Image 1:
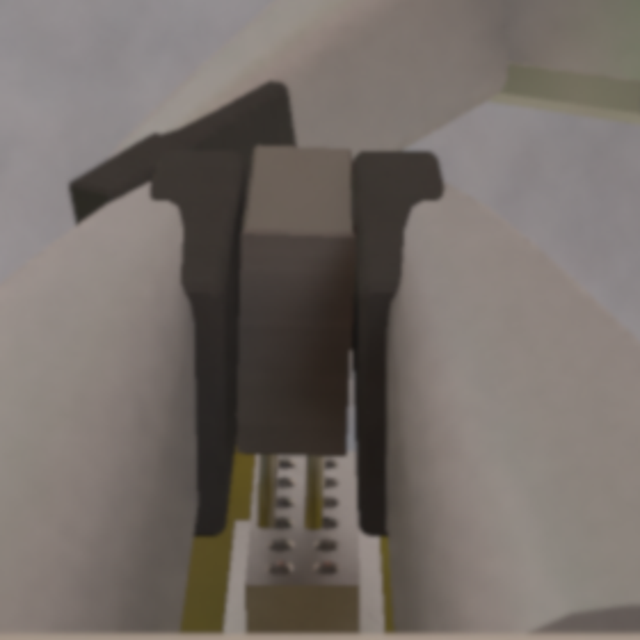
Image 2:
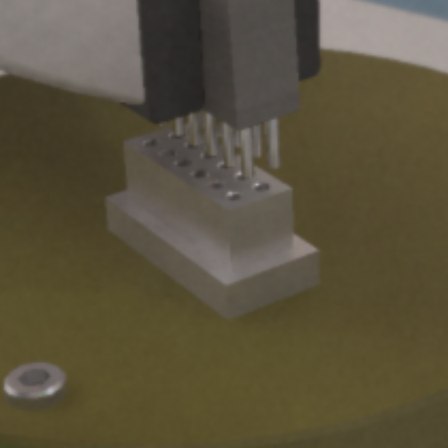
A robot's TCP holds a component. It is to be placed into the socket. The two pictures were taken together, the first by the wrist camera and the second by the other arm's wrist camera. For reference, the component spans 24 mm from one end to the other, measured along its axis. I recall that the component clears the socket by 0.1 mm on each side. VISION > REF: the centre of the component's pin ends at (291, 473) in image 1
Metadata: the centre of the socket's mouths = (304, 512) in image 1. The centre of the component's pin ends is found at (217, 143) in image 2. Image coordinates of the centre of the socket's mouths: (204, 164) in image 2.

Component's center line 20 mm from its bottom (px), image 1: (299, 232)
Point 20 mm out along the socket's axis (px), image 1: (303, 272)
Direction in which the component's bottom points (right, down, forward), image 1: [-0.04, 0.97, 0.25]
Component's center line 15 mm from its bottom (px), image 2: (206, 19)
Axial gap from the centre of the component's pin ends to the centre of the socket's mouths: 2.8 mm
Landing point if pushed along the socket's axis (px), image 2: (218, 165)
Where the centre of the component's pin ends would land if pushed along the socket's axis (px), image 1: (292, 505)
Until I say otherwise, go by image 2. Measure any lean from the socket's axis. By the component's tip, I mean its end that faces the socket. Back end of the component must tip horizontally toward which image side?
Right
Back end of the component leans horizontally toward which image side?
Left
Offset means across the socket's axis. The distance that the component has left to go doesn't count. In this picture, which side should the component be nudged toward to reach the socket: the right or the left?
It should be nudged toward the left.
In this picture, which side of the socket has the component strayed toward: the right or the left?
It has strayed toward the right.
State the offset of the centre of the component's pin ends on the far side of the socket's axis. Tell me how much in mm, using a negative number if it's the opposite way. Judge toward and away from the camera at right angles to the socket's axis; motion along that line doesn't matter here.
-0.6
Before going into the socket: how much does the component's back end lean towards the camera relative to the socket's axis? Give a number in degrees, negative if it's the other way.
+1
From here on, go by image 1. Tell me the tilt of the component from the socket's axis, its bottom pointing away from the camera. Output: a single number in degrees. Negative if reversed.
0
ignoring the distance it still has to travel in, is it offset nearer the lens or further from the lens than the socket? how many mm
further from the lens, 1.3 mm
